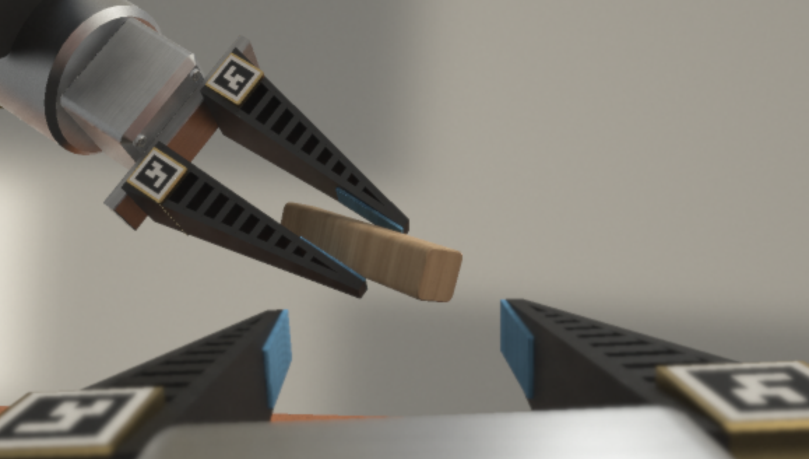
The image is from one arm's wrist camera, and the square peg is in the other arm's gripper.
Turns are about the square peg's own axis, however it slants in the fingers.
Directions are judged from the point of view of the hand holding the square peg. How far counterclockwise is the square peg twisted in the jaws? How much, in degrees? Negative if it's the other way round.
-30.3
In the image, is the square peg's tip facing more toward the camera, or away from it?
Toward
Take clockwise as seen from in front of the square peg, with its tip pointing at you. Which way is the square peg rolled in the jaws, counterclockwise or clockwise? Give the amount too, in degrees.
Counterclockwise, 30.3°
